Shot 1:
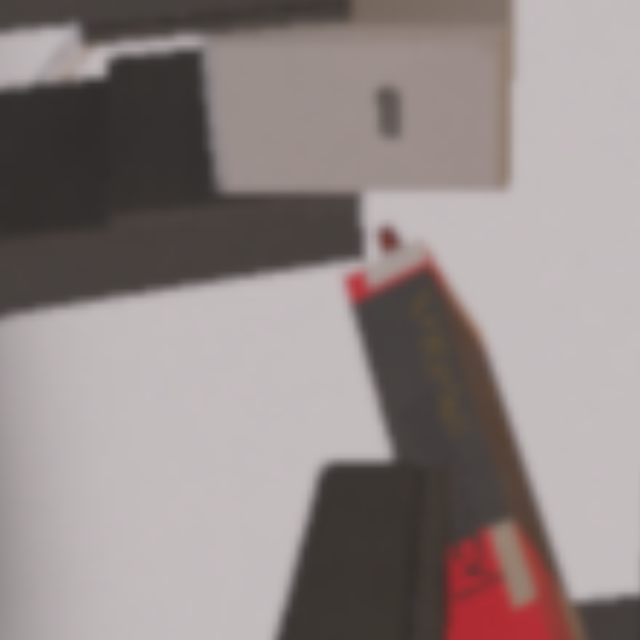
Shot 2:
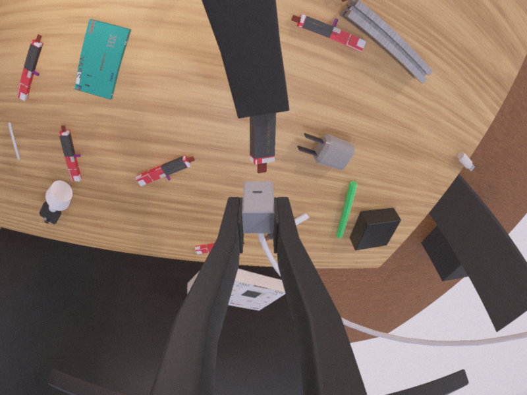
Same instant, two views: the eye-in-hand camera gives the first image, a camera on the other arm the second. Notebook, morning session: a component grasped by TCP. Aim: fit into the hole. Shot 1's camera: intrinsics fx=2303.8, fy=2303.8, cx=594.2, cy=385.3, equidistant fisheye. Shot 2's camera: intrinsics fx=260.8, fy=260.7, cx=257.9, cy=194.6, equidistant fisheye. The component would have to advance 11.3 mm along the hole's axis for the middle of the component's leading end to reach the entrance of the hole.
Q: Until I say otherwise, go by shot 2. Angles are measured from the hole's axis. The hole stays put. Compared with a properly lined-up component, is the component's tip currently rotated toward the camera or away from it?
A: The tip is rotated 14° toward the camera.
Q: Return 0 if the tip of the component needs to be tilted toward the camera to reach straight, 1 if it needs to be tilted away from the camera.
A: 1
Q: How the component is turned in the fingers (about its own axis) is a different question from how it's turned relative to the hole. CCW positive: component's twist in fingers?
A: +23°
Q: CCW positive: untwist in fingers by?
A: -23°
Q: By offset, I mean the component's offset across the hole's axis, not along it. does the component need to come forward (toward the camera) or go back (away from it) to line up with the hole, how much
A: forward, 1 mm
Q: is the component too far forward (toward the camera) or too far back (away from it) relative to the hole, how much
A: too far back, 1 mm
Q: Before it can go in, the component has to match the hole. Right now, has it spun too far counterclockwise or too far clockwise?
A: counterclockwise
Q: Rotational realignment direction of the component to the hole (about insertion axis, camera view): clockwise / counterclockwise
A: clockwise
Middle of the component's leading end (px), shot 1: (394, 245)
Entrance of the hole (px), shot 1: (388, 112)
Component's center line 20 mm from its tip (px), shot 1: (462, 464)
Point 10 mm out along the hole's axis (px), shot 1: (380, 207)
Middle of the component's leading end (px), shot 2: (262, 172)
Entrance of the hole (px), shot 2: (257, 191)
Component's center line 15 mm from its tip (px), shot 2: (262, 140)
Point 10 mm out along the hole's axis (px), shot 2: (257, 175)
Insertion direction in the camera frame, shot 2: [0.00, 0.71, 0.71]
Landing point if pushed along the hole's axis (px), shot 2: (261, 190)
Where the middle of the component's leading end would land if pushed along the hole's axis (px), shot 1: (404, 137)
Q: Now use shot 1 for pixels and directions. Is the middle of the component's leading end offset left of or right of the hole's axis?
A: Right
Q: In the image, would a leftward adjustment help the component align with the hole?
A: Yes
